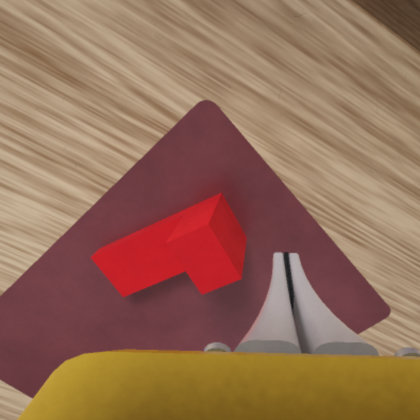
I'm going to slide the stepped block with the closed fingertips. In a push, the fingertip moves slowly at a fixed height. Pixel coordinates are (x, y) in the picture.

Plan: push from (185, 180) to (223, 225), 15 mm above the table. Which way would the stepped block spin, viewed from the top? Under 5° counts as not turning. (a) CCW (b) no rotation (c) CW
c
